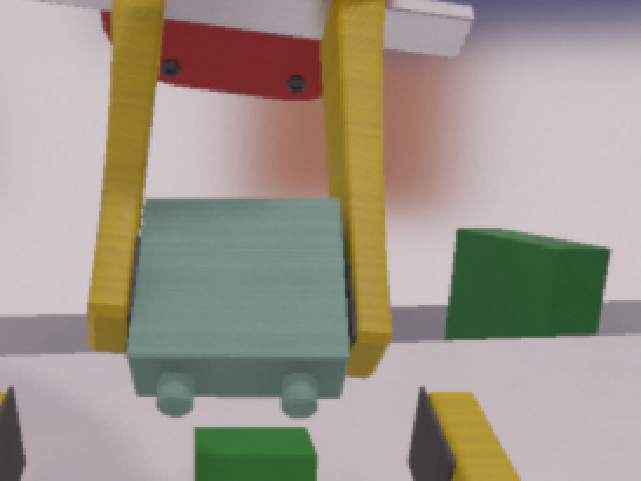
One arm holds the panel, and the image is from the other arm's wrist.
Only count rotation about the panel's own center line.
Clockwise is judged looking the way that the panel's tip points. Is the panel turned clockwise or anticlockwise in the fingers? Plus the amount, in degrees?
9° clockwise
